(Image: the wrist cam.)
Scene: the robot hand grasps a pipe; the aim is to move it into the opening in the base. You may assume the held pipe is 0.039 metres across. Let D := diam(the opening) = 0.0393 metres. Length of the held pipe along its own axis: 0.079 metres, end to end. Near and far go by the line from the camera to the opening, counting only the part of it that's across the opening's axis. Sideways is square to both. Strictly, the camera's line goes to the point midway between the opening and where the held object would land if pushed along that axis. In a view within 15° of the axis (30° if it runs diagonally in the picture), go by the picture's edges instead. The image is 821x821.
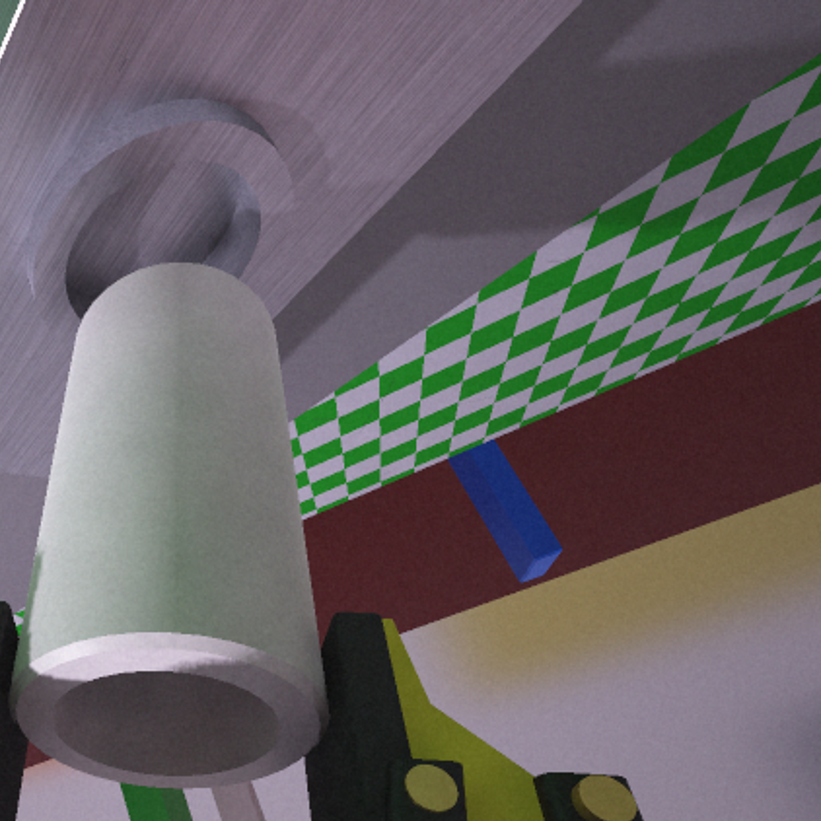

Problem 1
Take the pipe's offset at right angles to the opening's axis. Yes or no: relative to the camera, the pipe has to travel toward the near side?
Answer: Yes
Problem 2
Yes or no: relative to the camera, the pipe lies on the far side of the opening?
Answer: Yes
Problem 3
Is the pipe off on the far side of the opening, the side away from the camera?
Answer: Yes
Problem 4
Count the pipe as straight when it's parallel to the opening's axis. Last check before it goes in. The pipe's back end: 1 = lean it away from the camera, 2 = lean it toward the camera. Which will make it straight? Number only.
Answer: 1
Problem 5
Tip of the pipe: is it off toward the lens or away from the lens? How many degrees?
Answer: Away from the lens, 23°
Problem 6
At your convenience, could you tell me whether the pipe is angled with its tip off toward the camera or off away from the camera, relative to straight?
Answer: Away
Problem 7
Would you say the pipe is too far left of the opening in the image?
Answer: Yes
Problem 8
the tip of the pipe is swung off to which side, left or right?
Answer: right
